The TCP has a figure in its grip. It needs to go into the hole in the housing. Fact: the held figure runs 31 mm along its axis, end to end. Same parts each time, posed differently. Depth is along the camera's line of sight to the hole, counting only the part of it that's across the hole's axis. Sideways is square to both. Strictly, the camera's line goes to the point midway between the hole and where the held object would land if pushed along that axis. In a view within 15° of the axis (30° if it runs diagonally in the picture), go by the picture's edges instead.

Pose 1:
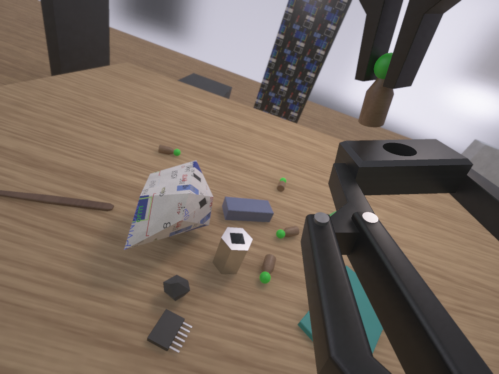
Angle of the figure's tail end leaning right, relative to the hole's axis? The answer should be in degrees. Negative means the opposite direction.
0.0
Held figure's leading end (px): [370, 123]

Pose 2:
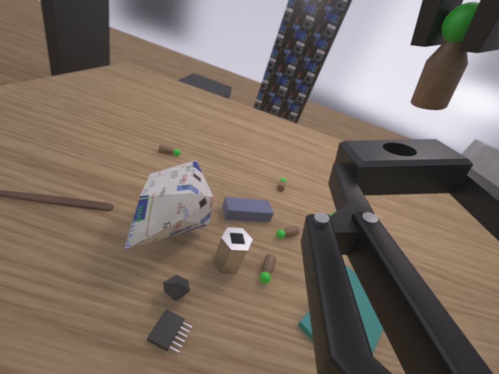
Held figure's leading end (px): [427, 105]

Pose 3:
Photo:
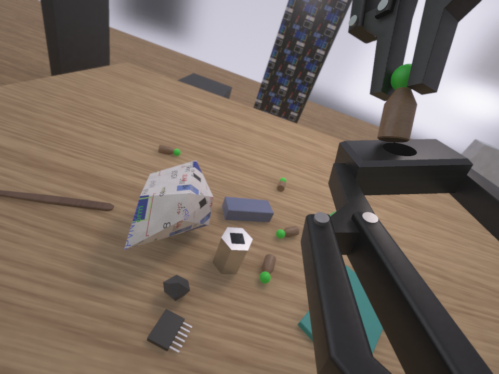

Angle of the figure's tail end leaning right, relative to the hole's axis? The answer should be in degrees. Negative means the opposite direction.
-8.3
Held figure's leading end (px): [392, 140]

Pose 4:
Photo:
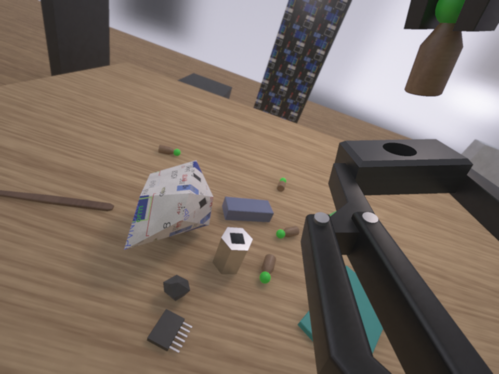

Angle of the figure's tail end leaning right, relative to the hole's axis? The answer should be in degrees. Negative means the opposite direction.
0.0
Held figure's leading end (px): [422, 92]

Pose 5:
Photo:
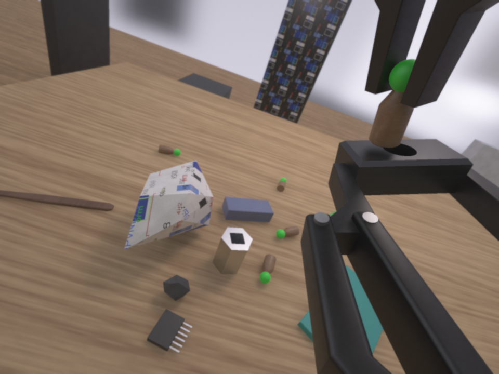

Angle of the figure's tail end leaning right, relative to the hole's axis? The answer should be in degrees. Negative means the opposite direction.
0.0
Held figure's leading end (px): [383, 141]

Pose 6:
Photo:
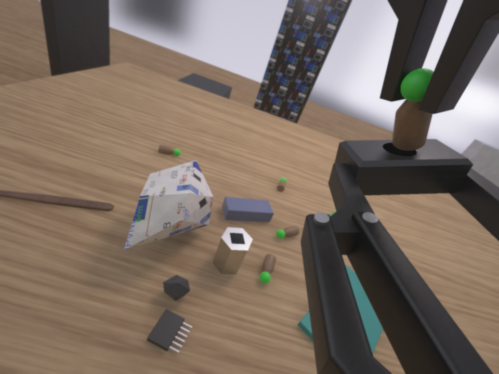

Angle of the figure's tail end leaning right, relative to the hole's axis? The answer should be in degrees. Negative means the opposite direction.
-8.6
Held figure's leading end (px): [408, 141]

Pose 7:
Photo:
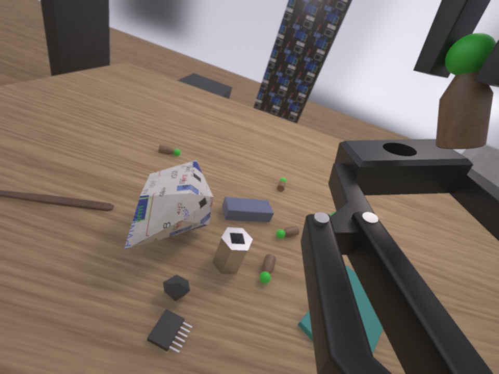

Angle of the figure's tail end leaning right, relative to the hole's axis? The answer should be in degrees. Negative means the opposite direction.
-17.9
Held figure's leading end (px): [459, 145]

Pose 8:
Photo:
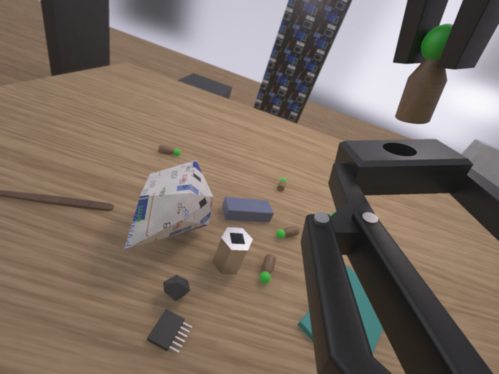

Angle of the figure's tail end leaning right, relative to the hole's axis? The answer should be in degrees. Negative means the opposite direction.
-1.0
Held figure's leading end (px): [411, 119]
